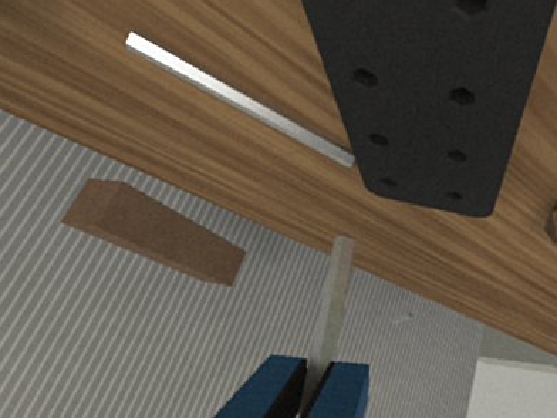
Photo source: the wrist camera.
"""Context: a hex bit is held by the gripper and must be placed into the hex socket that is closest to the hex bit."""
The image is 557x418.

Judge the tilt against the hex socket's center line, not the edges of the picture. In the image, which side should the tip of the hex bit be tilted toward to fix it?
Right
